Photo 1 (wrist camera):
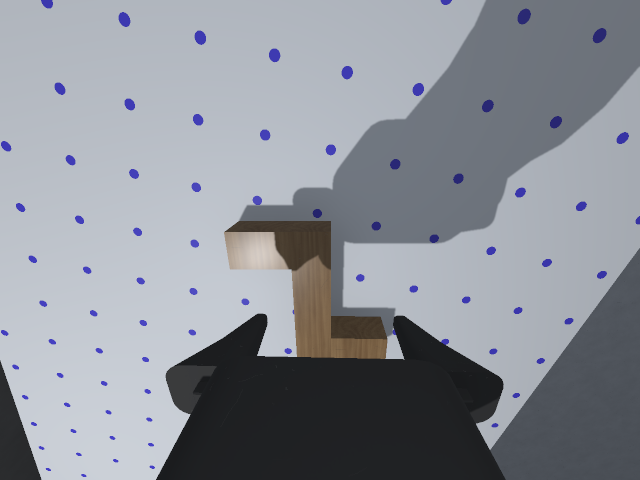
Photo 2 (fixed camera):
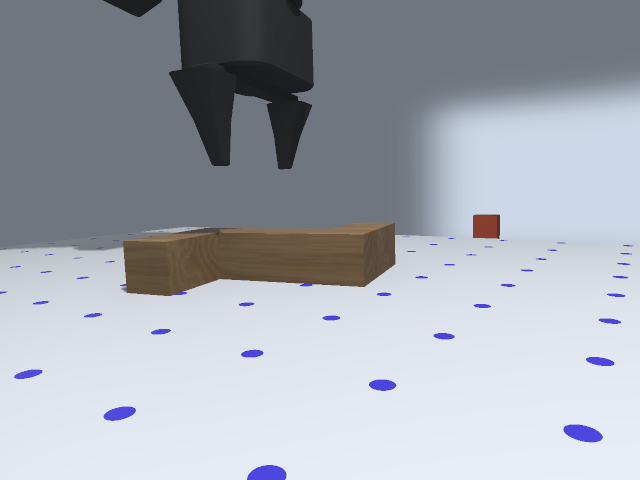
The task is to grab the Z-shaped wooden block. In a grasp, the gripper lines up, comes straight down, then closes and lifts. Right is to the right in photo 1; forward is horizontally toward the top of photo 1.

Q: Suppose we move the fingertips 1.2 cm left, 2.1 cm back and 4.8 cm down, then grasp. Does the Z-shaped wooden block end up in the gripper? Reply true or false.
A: true
